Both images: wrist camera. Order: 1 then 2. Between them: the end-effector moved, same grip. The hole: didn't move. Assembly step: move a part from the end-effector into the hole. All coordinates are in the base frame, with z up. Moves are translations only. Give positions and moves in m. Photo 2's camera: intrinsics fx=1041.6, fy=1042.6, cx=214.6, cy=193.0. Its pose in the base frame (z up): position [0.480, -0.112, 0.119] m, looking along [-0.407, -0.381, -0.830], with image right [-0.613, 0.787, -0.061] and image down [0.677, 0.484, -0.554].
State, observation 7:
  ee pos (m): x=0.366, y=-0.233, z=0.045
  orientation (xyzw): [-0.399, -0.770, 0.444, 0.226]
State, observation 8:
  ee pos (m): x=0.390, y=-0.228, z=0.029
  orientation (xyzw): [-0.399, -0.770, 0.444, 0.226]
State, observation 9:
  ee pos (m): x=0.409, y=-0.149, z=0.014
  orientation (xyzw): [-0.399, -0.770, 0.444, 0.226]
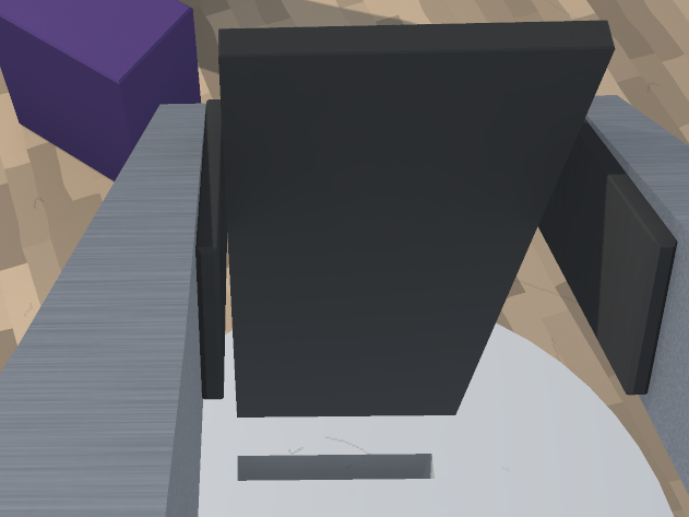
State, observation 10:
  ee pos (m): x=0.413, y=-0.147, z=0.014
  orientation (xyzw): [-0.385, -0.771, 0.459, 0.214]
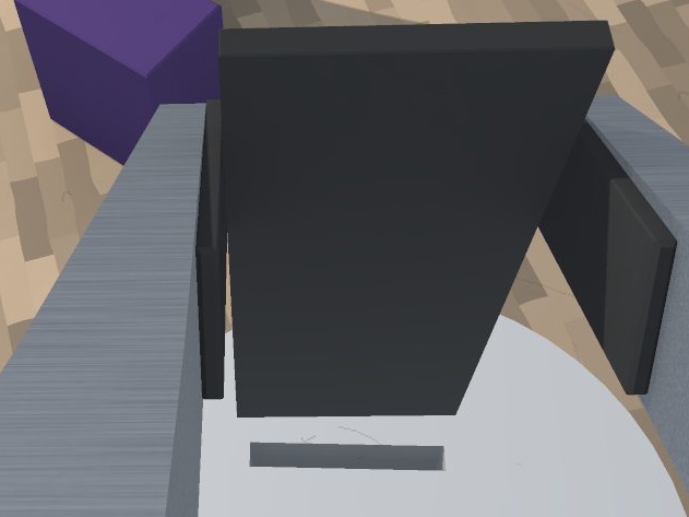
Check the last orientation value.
[-0.385, -0.771, 0.459, 0.214]
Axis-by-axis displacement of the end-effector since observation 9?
x=0.004, y=0.002, z=0.000
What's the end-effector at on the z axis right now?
0.014
